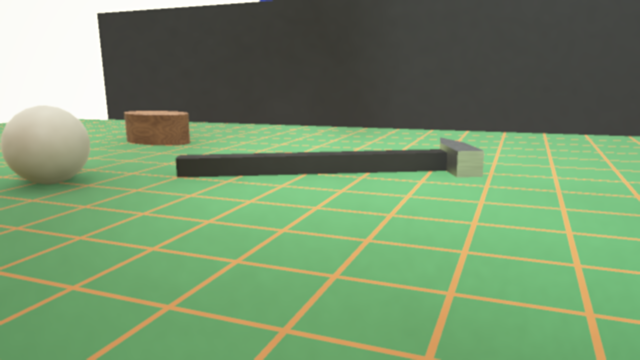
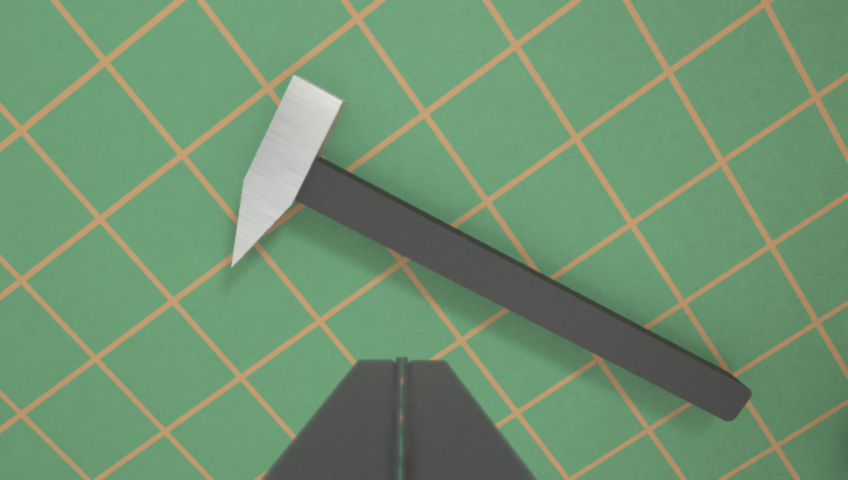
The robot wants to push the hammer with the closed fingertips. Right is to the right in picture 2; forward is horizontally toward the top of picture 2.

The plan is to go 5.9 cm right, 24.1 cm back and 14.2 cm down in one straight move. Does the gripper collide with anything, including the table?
No
